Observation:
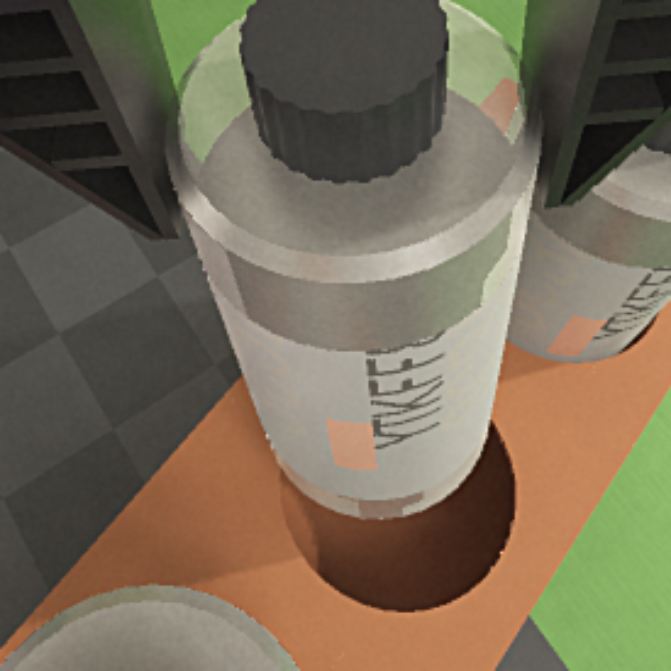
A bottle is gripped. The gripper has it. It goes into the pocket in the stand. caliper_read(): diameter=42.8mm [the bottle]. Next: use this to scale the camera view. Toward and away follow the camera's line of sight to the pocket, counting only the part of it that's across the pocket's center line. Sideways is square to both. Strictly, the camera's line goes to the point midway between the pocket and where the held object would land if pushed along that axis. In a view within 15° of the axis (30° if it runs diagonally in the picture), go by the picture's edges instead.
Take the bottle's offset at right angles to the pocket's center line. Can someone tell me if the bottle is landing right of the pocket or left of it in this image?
It's landing left of it.
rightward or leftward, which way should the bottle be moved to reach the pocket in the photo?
rightward
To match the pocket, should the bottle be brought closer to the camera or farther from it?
Closer
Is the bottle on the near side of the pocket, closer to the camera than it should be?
No
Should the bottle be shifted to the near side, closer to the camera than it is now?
Yes
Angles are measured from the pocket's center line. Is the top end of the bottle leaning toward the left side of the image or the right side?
Left side
